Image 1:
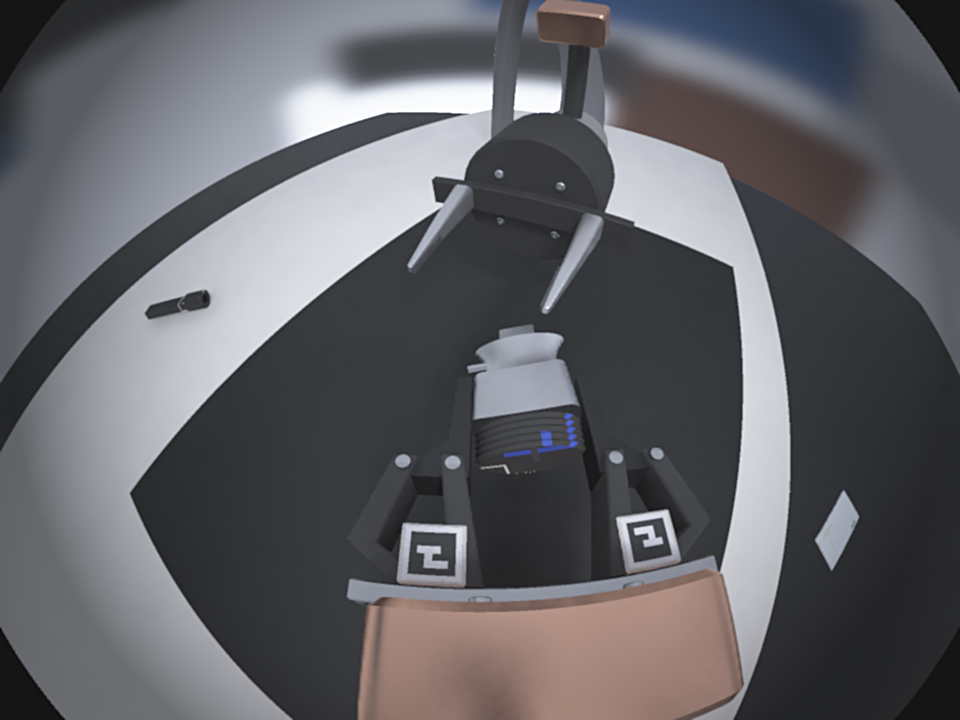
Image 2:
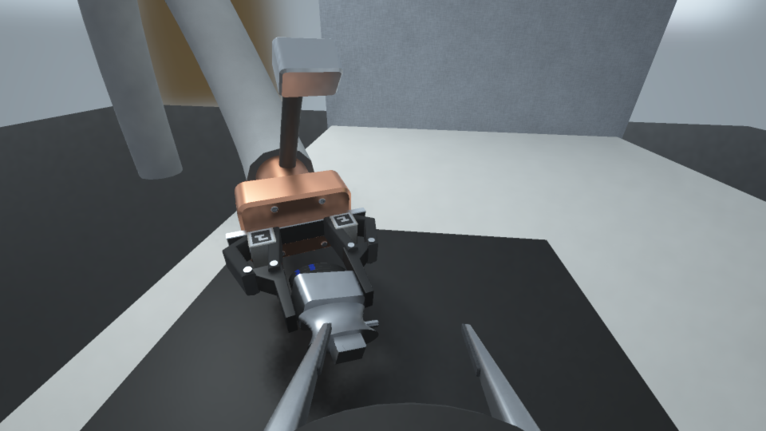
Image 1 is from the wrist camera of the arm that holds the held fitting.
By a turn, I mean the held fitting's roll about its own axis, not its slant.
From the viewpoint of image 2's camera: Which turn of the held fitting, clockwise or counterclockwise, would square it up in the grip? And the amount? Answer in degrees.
Counterclockwise, 15 deg
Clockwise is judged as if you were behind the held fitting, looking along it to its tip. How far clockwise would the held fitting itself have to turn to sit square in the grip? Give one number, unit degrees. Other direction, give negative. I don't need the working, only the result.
15
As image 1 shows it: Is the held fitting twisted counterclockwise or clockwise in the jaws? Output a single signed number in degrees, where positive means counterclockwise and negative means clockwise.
15
